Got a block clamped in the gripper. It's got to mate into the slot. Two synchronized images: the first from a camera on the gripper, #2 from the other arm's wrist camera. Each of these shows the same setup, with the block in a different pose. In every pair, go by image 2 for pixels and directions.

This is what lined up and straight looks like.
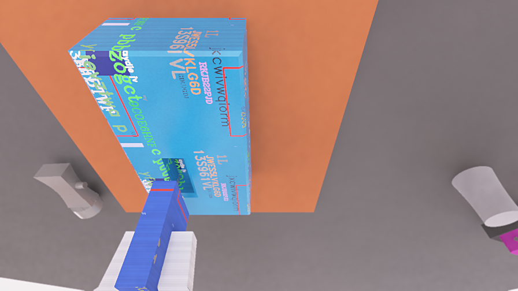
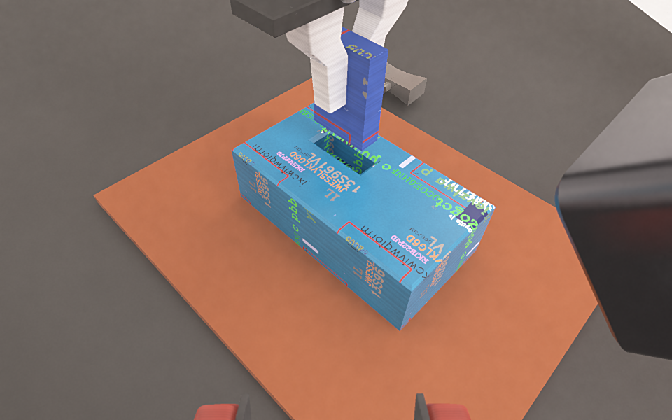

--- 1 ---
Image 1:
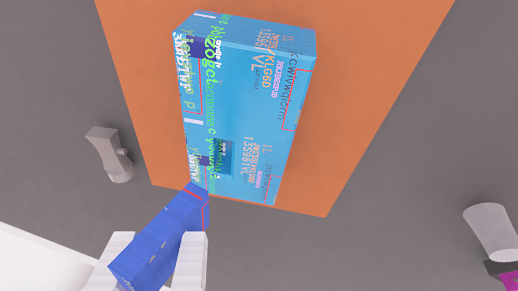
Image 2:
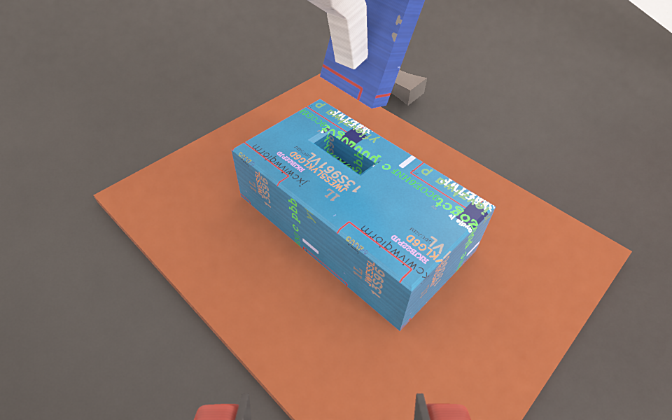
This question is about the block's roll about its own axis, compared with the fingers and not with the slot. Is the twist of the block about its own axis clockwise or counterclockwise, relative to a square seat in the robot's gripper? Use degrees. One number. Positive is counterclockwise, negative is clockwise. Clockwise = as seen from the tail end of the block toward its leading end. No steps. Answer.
-8
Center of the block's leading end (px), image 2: [352, 90]

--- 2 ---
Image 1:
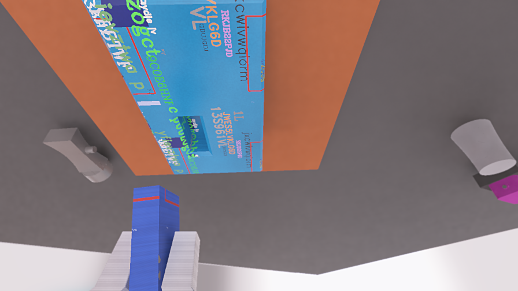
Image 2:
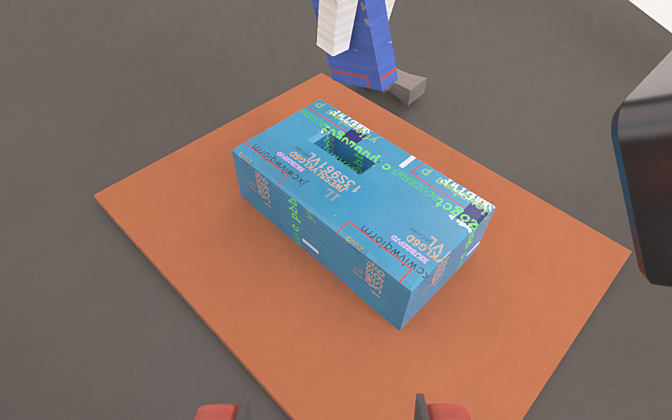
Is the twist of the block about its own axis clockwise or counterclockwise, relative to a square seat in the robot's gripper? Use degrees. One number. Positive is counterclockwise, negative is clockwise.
-2
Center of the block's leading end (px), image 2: [364, 80]

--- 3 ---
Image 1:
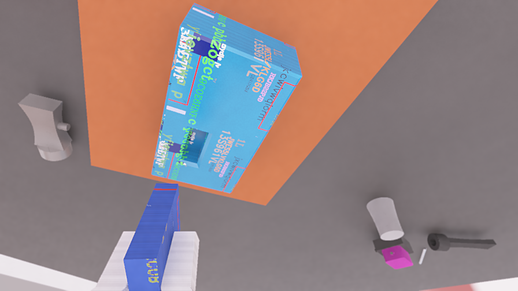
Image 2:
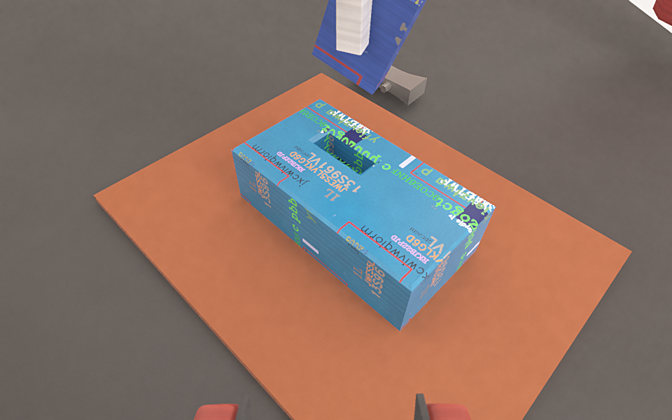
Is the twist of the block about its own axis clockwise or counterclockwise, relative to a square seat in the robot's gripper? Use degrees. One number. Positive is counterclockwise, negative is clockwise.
-6
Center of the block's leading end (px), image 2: [347, 67]

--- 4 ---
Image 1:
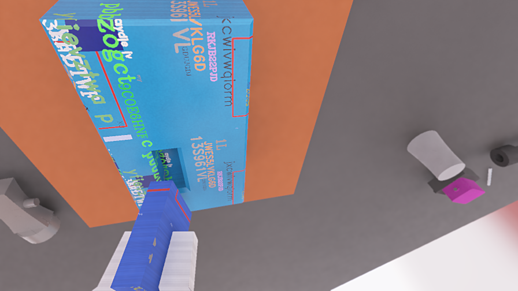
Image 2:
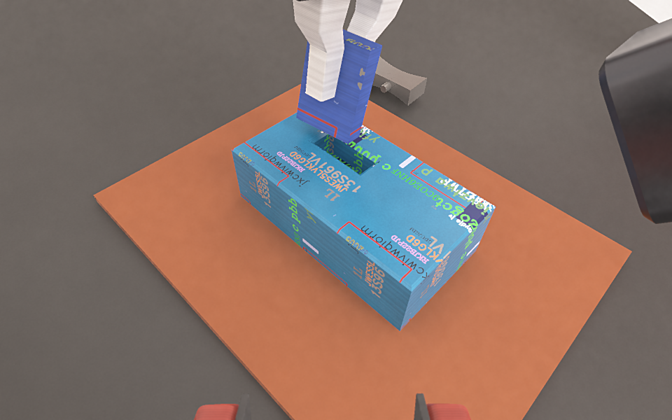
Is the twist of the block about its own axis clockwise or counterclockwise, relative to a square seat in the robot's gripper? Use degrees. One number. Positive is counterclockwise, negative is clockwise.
6
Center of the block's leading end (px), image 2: [327, 127]
